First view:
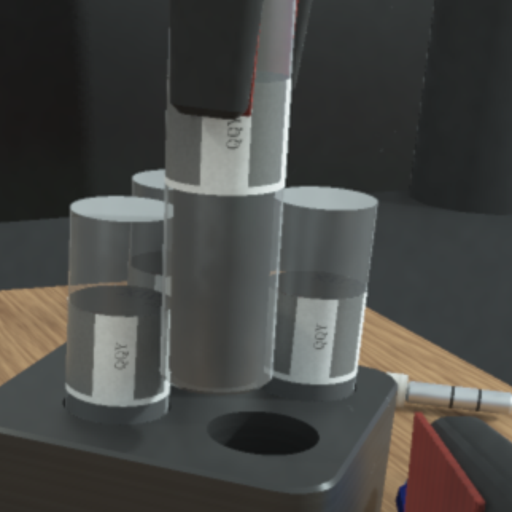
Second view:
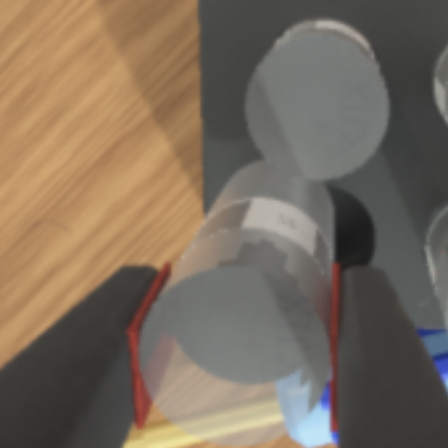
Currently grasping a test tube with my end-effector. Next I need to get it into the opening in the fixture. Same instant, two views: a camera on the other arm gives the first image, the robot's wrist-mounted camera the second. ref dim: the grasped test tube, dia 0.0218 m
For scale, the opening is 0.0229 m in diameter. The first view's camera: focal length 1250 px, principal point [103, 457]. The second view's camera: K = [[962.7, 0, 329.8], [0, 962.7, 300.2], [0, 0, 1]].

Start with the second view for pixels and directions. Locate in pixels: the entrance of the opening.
[320, 239]
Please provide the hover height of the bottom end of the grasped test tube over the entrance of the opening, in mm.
13.0 mm
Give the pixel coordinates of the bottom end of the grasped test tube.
[275, 215]
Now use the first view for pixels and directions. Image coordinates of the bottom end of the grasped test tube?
[215, 377]
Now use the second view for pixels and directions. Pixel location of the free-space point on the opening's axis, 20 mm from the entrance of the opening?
[317, 269]
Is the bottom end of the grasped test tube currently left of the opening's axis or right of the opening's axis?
left
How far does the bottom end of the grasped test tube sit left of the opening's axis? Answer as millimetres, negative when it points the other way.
8.0
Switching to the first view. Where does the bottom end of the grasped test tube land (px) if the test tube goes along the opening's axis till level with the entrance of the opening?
[211, 438]
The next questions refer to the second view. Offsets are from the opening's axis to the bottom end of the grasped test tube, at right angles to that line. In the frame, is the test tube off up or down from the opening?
up
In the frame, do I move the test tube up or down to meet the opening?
down
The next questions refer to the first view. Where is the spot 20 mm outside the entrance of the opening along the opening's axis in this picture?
[271, 338]
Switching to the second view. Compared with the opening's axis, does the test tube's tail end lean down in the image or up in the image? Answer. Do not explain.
up
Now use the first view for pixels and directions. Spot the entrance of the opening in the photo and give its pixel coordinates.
[262, 432]
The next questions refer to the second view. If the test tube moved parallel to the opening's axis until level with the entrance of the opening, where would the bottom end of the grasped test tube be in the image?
[280, 199]
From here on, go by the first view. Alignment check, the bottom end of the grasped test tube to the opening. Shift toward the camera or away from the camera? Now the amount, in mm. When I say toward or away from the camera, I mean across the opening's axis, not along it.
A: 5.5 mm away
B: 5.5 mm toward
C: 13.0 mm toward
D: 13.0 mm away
A
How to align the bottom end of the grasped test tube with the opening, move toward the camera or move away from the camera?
away
